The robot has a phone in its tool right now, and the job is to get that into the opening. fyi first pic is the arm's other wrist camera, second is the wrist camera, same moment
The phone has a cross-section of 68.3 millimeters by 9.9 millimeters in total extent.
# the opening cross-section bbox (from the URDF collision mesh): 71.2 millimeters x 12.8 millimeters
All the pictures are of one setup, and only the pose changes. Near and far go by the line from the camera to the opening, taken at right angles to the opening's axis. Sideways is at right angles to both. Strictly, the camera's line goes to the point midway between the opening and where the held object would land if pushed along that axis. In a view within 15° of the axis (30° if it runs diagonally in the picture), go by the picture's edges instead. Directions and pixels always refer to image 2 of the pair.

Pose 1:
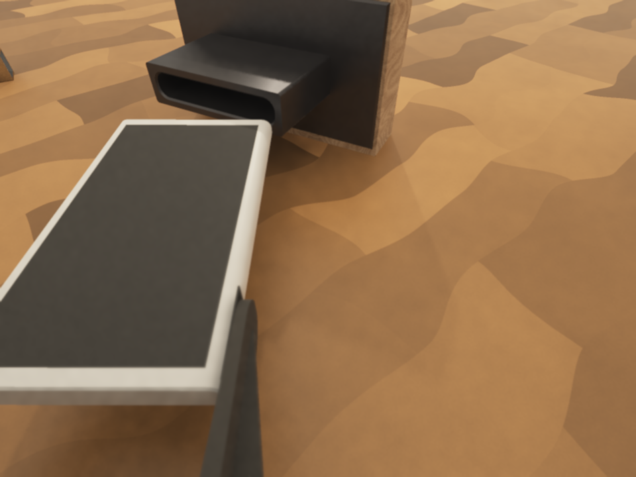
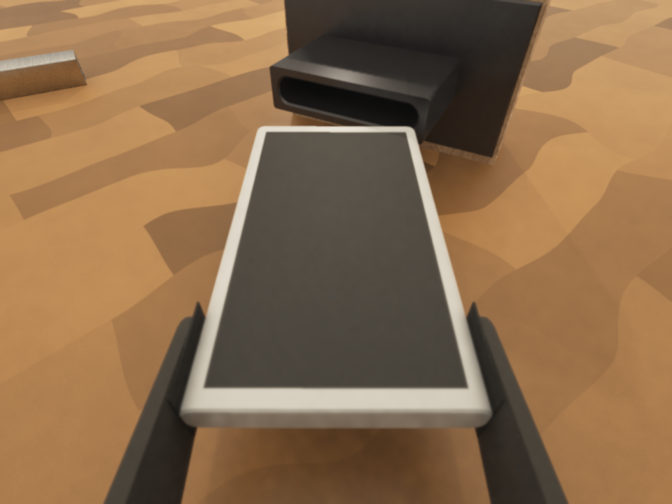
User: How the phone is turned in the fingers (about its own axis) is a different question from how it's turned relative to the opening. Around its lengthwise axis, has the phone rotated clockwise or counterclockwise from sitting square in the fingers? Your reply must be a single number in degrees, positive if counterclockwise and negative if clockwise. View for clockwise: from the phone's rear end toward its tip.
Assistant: 0

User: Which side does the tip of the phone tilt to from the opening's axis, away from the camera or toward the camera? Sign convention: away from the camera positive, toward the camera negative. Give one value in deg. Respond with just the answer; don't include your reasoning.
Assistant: 19

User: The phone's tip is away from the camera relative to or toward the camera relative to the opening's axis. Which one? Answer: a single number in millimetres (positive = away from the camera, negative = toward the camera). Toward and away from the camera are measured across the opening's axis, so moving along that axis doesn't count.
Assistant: -1

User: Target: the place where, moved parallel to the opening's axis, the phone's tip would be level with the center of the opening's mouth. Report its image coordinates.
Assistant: [355, 117]

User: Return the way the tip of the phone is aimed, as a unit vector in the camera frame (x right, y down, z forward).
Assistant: [0.00, -0.72, 0.70]

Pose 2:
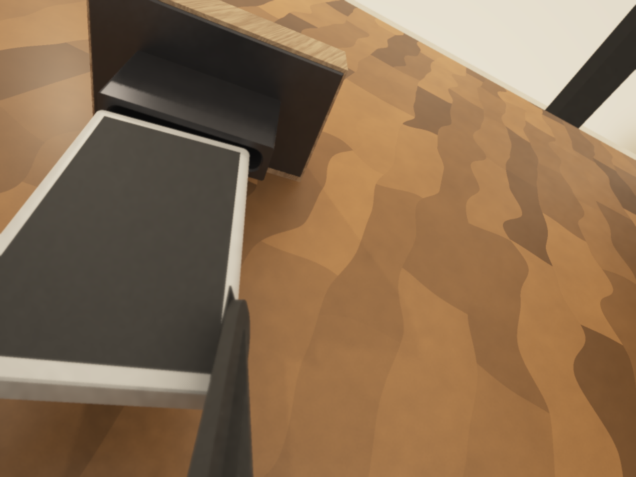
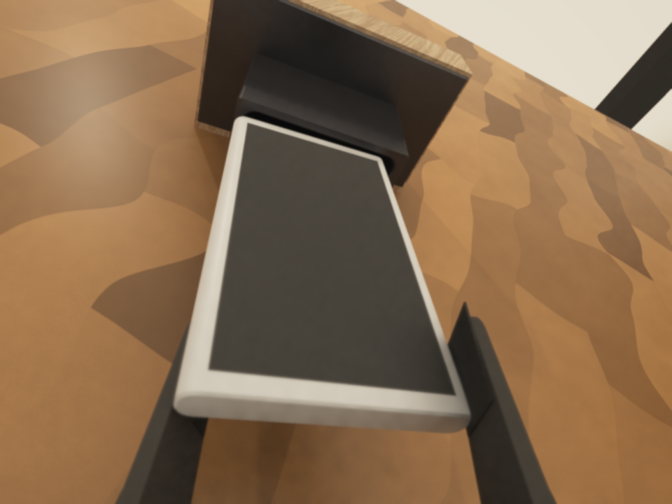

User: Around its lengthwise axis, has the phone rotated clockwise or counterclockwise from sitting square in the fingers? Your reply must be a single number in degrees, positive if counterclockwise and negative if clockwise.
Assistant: -21

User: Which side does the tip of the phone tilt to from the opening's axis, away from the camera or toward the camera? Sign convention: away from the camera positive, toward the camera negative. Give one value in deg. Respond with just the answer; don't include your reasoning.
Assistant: 3

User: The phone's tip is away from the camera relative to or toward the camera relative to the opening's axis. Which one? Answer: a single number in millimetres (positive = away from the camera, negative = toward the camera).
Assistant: -2

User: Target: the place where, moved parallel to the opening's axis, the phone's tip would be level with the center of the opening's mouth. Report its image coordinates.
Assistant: [311, 144]

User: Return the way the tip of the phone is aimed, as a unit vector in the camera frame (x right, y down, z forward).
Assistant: [-0.09, -0.68, 0.73]
